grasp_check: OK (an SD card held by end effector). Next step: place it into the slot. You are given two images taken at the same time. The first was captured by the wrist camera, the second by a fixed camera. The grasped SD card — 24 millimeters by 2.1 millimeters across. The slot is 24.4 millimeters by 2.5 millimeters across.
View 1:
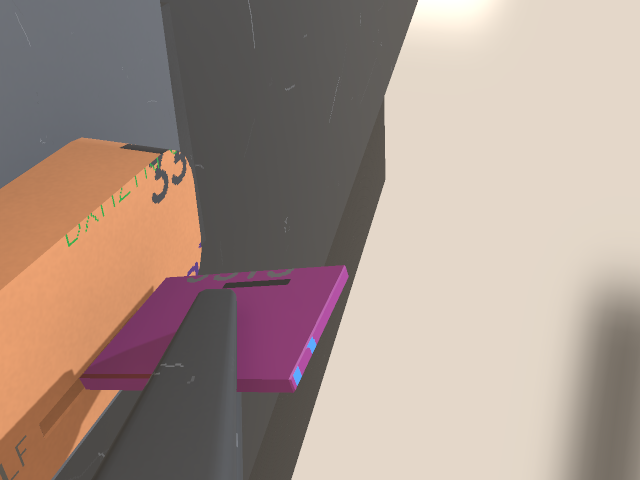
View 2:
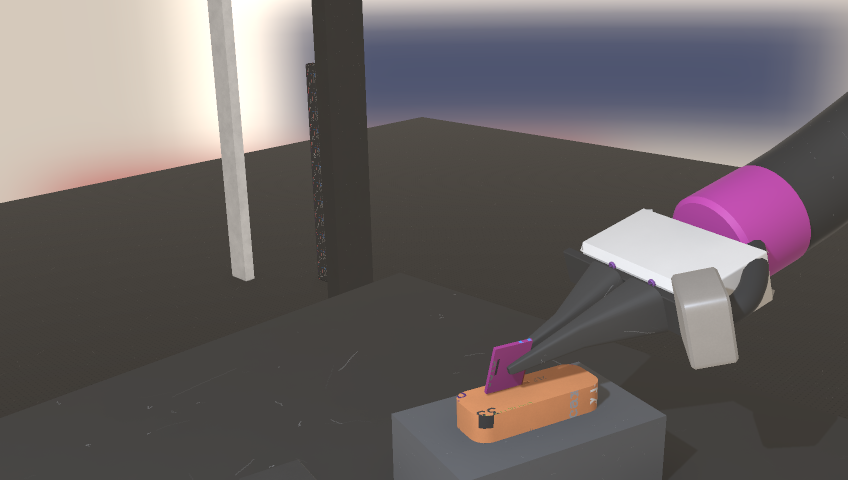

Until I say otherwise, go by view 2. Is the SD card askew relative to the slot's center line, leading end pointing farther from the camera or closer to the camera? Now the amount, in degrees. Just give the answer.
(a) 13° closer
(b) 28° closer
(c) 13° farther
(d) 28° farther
c
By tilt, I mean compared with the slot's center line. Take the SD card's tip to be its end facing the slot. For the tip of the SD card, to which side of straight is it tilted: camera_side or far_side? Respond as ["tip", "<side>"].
["tip", "far_side"]
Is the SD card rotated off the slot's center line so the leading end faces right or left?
left
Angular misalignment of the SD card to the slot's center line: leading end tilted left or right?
left
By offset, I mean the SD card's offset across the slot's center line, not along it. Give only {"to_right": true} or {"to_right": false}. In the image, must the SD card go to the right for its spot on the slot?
{"to_right": true}
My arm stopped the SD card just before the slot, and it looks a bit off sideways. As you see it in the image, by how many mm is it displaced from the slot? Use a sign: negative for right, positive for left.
+4.2 mm
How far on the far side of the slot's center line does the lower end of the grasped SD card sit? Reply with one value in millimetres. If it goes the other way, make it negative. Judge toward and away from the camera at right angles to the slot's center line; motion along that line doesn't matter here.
-5.6
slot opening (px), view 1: [96, 366]
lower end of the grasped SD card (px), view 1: [128, 328]
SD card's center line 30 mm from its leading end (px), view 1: [309, 322]
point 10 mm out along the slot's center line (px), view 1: [158, 381]
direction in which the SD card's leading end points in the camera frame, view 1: [-0.92, 0.07, 0.39]
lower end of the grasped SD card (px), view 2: [503, 388]
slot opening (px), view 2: [510, 386]
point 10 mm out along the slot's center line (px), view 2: [511, 370]
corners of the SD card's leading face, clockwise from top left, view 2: [484, 392], [520, 382], [522, 384], [486, 394]
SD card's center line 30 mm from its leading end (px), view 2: [512, 346]
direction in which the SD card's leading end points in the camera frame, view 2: [-0.12, 0.84, 0.53]
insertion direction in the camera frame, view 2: [0.02, 0.95, 0.31]
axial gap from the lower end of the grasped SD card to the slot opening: 1.7 mm
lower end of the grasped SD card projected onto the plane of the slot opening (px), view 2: [503, 391]
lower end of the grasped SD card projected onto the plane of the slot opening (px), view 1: [118, 326]
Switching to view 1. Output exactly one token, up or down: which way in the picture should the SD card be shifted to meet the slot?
down
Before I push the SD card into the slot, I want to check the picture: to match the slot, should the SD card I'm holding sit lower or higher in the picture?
lower
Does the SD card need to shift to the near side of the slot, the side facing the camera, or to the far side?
near
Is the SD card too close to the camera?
No.
